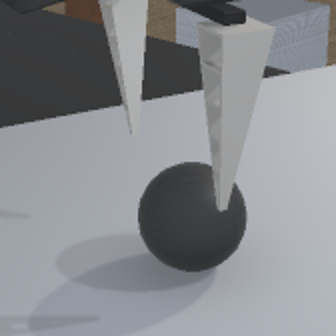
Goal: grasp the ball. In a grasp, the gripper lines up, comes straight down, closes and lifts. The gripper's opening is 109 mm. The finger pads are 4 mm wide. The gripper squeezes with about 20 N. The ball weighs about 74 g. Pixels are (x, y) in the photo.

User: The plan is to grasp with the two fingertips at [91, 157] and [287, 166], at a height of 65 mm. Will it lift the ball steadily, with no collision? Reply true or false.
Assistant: false
